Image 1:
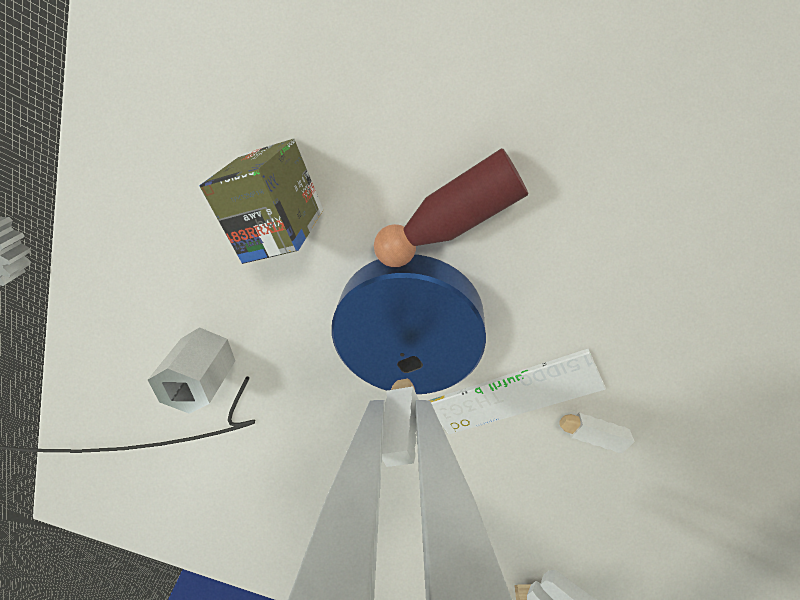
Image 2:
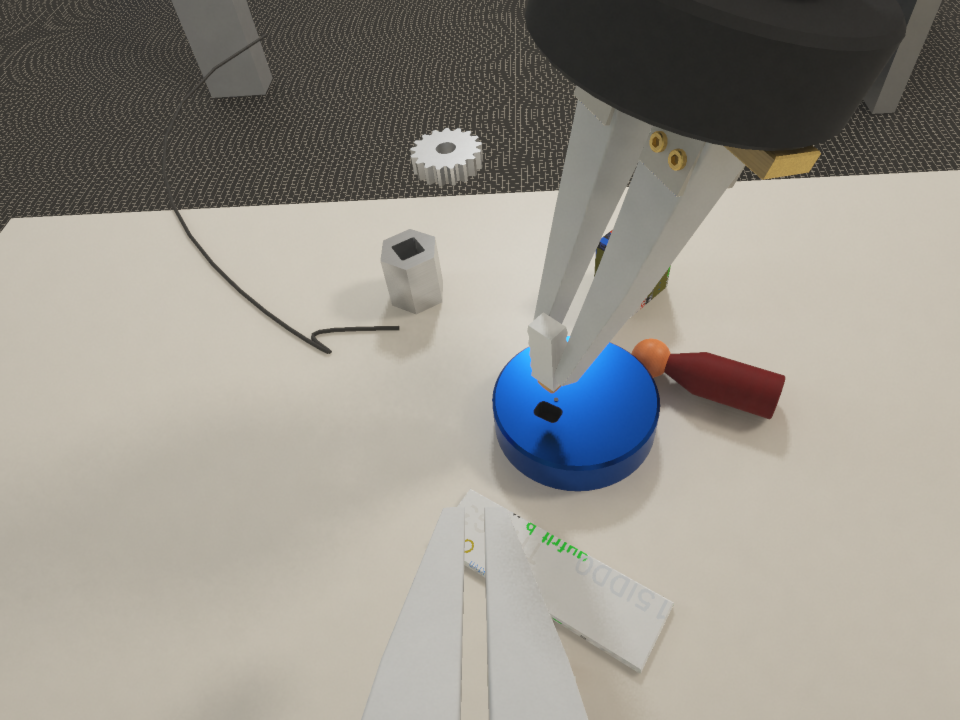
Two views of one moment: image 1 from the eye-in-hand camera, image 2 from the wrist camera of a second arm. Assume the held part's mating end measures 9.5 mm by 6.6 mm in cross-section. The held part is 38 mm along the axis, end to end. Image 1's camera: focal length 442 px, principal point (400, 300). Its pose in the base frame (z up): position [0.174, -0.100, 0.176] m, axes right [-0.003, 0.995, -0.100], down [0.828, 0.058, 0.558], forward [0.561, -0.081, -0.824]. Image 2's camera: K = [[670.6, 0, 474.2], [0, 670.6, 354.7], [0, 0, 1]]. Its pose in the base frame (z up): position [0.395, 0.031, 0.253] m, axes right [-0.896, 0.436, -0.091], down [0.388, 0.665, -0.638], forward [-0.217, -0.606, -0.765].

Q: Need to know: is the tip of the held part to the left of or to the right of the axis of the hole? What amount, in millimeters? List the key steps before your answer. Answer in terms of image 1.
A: Tip at (404, 382), hole at (409, 364)
Gap along the axis ≈ 14.0 mm
Pushed straight in, it lands at (406, 361)
Its miss has a component of 3.5 px to the left
Scale that way ≈ 2.13 px/mm
Offset = 3.5 / 2.13 = 1.6 mm
Answer: Left, 1.6 mm
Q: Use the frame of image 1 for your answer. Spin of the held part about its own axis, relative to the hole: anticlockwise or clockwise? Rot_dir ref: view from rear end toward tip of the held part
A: Clockwise
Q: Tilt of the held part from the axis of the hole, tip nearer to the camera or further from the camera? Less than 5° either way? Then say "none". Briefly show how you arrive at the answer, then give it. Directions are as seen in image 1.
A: If it were straight, the held part would be seen about 45° from end-on
It's seen about 47° from end-on
Its rear end leans 47 - 45 = 2° further from the camera, so its tip points nearer to the camera
Answer: none
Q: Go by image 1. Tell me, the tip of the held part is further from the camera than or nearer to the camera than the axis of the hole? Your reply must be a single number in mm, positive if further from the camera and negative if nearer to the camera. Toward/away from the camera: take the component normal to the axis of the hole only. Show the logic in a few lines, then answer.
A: Image 1: tip at (404, 382), hole at (409, 364)
Image 2: tip at (550, 387), hole at (548, 411)
Let g be the gap along the axis, d the offset away from image 1's camera, and s the offset to the right in image 1
s ≈ -1.7 mm
In image 1 it looks 8.1 mm out along the axis: 0.68 g + 0.74 d = 8.1
In image 2 it looks 9.9 mm out along the axis: 0.57 g - 0.34 d - 0.75 s = 9.9
Solving: g = 14.0 mm, d = -1.9 mm
Answer: -1.9
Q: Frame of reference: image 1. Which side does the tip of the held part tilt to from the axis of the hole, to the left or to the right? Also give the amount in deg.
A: Left, 1°
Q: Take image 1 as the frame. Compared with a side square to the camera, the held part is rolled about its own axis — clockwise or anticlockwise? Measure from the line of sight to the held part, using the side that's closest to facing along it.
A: Anticlockwise
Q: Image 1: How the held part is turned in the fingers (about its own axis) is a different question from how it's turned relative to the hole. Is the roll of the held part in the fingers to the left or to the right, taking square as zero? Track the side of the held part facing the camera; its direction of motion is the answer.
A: Left
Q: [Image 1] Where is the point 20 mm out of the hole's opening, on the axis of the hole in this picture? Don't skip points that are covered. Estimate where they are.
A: (406, 395)
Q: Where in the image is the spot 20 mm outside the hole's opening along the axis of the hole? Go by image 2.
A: (547, 382)
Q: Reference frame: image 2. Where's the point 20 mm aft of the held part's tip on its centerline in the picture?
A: (548, 357)
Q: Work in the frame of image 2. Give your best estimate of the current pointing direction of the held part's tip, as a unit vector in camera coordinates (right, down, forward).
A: [0.12, 0.61, 0.78]
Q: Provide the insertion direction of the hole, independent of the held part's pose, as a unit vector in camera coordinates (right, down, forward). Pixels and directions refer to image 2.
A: [0.09, 0.64, 0.76]
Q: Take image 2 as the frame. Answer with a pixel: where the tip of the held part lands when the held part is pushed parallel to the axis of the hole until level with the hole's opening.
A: (550, 407)
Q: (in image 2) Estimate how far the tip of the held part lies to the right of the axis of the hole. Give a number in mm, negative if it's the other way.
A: 1.0
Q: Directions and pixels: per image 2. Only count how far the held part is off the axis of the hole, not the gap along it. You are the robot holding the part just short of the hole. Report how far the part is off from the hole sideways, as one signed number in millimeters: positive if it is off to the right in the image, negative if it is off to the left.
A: +1.0 mm
